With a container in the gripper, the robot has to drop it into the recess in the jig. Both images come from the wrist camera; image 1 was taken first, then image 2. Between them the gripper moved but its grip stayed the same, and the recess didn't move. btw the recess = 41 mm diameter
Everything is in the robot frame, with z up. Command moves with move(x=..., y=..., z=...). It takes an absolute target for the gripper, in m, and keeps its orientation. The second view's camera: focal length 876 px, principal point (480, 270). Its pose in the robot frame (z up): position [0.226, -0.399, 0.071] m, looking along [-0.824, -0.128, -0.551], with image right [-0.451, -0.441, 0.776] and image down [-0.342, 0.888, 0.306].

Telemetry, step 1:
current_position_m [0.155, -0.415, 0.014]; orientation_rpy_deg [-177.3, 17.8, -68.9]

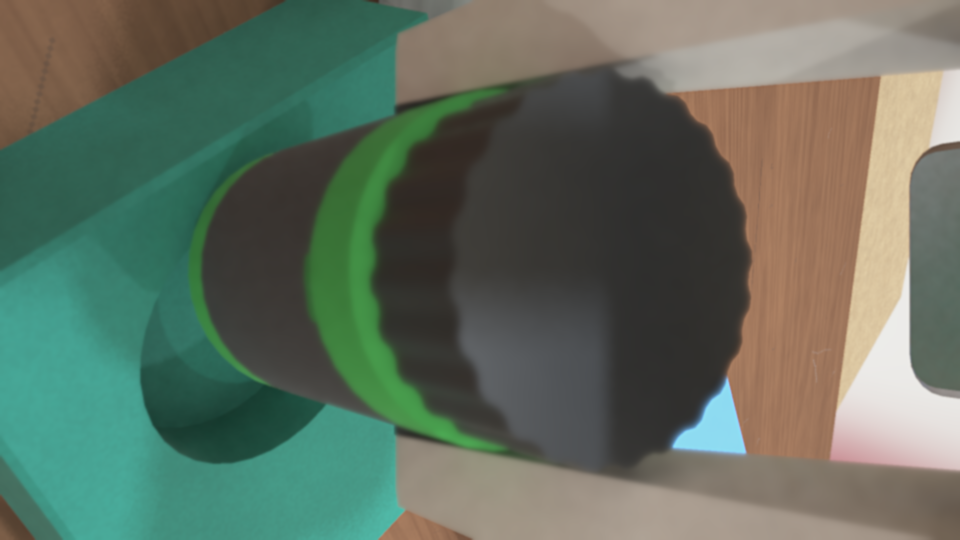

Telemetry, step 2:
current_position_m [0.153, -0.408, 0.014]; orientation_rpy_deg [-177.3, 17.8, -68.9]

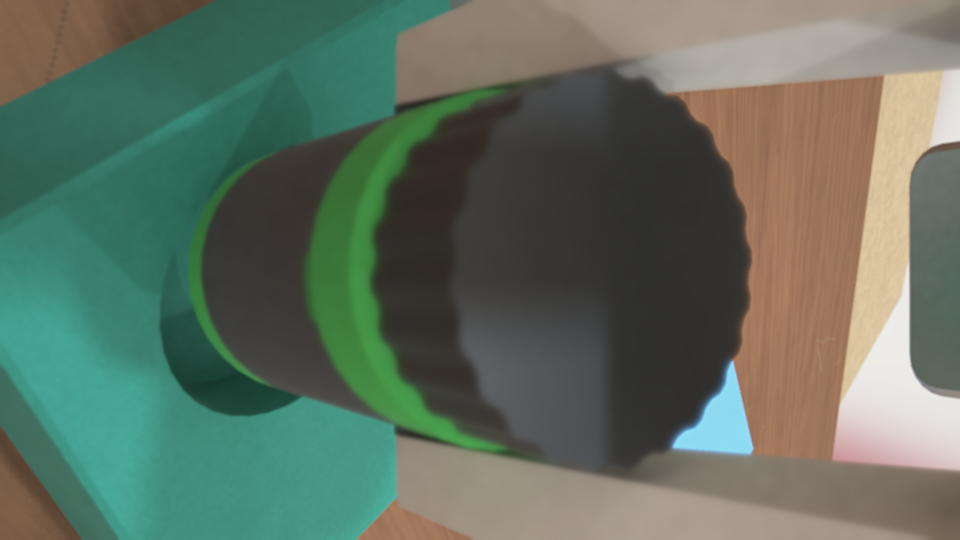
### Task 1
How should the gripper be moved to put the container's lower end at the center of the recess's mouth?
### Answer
move(x=0.148, y=-0.405, z=0.007)
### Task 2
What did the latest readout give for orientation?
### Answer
[-177.3, 17.8, -68.9]
